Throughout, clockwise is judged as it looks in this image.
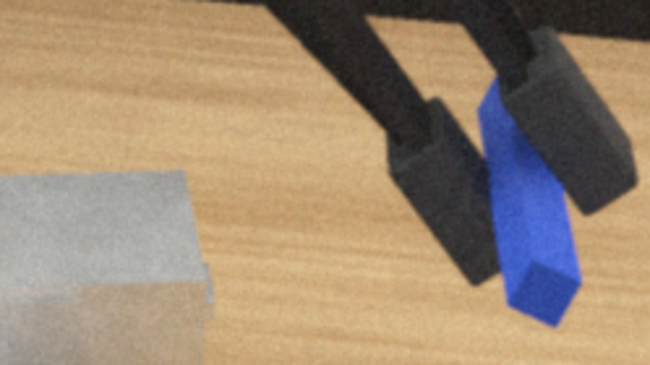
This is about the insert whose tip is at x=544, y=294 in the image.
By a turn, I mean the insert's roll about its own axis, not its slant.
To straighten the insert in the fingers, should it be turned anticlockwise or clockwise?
clockwise
